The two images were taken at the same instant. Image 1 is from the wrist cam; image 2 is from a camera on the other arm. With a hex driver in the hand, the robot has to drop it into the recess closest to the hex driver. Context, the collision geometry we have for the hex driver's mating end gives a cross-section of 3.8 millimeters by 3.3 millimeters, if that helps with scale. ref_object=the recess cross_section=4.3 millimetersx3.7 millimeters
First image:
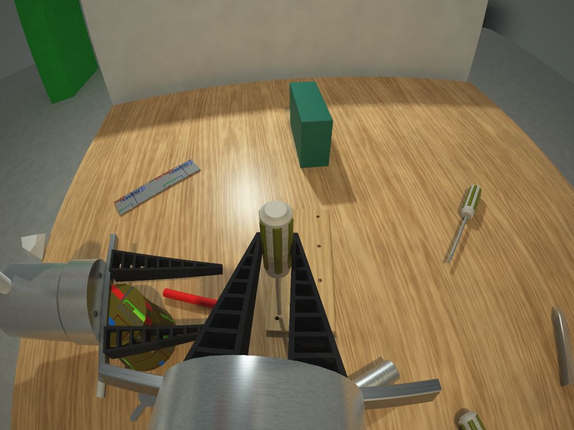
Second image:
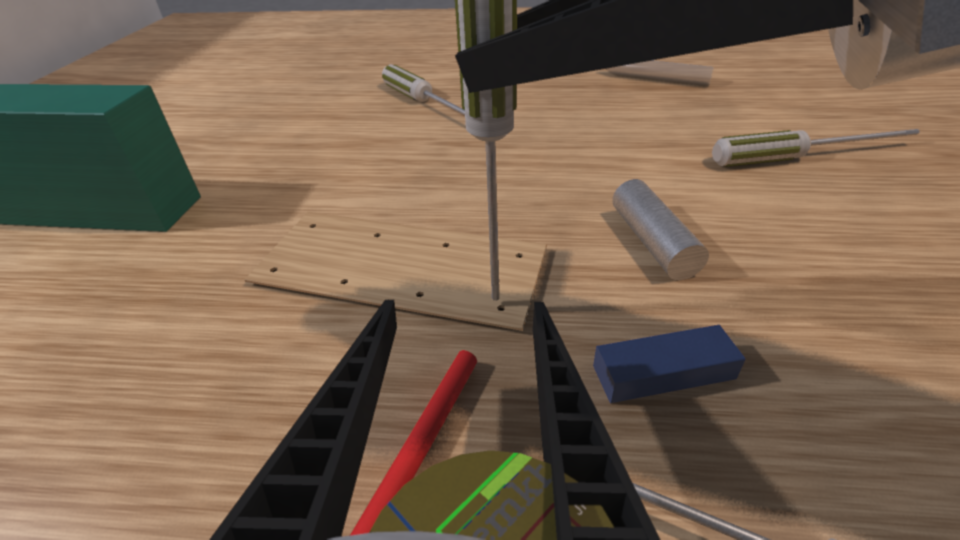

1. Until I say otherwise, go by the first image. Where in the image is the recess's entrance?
[277, 318]

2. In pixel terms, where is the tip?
[279, 313]

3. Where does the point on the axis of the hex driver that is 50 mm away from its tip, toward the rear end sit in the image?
[278, 289]

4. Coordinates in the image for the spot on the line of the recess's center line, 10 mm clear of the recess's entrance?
[276, 314]

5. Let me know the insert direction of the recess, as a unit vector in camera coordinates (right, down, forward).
[0.01, 0.65, 0.76]

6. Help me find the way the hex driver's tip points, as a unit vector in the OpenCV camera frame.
[-0.01, 0.66, 0.75]

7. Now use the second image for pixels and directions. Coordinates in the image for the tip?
[495, 298]

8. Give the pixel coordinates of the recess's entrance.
[501, 308]

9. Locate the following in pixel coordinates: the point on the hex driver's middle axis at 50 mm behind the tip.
[492, 206]

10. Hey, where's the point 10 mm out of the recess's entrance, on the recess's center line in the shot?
[501, 292]

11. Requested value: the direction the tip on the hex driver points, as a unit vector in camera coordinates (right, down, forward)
[0.04, 0.78, 0.62]

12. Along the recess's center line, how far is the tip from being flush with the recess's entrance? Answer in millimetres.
3.3 mm

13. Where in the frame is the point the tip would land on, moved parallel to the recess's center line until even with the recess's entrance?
[495, 303]

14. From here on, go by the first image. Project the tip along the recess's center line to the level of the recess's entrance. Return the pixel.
[279, 315]

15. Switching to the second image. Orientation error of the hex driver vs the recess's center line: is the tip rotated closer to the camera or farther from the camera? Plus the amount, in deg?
closer, 1.3 degrees

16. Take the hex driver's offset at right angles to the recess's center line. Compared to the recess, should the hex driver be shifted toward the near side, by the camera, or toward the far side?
Toward the near side, 2.9 mm.

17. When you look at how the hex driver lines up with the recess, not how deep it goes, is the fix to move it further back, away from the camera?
No

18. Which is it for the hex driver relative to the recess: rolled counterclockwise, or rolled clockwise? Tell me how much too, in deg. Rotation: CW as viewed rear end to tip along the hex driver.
Can't tell exactly from this view: somewhere between 35.0 degrees clockwise and 5.0 degrees counterclockwise. A closer look or another angle would help.

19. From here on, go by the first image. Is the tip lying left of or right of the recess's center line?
right
